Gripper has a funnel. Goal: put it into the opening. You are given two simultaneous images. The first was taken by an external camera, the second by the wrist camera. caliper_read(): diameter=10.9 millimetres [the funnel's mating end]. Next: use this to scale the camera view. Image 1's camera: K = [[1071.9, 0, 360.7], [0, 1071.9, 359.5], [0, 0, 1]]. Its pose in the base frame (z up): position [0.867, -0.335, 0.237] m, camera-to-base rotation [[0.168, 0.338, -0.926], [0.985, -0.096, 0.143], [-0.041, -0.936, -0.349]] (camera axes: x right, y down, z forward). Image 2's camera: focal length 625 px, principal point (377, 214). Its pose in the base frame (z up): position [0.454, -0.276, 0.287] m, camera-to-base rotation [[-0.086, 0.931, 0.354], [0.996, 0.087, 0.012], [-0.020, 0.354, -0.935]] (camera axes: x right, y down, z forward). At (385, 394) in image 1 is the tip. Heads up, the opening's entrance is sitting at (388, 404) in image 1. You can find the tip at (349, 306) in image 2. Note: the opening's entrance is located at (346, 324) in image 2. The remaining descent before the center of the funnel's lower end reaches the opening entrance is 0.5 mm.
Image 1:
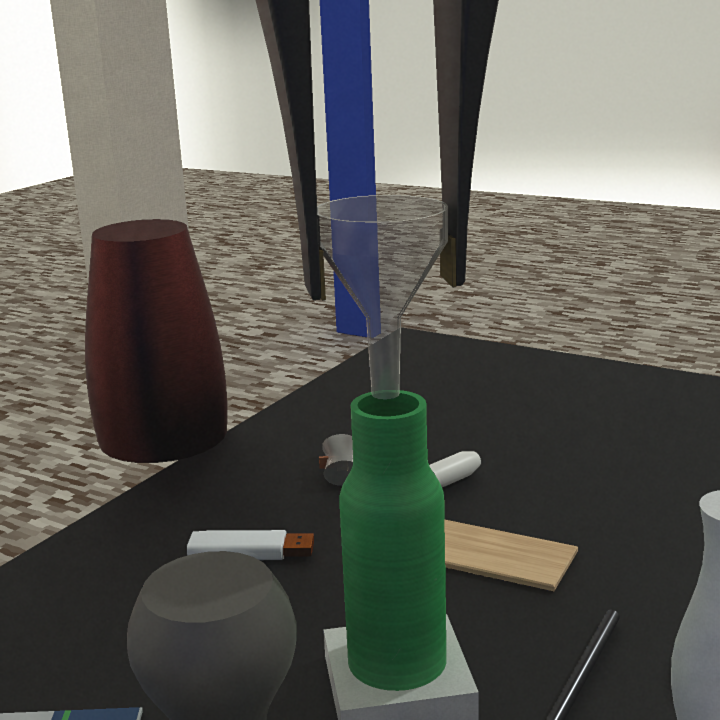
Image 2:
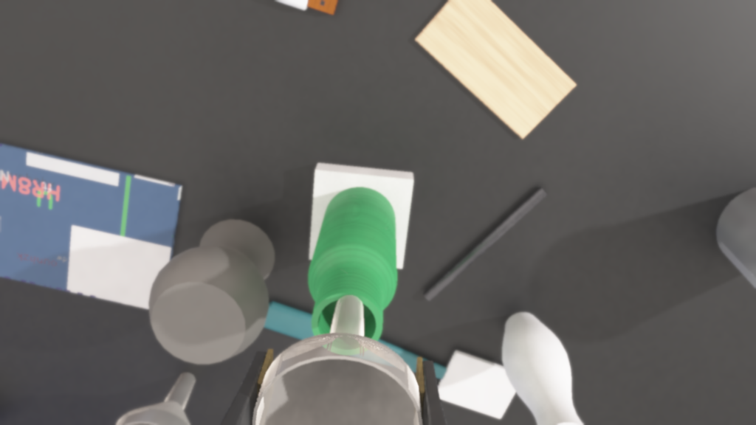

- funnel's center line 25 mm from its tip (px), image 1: (383, 319)
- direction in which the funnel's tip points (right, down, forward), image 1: [0.03, 0.94, 0.33]
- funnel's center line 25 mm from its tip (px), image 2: (345, 348)
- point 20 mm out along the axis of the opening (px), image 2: (342, 359)
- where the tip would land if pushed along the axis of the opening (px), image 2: (349, 306)
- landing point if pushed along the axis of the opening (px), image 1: (385, 395)
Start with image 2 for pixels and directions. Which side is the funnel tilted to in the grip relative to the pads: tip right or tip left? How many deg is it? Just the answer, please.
0.7° left
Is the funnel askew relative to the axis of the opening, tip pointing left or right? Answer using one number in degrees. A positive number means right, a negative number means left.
-0.7
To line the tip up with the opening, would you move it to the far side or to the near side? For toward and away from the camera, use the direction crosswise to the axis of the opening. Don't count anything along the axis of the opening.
far side
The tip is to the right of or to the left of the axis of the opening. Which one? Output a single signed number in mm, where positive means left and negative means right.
0
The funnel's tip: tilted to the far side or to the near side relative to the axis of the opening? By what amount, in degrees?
0.8° to the far side
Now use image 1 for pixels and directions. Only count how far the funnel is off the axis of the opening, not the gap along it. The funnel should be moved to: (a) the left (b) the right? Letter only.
b
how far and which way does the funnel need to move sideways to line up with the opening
1 mm right
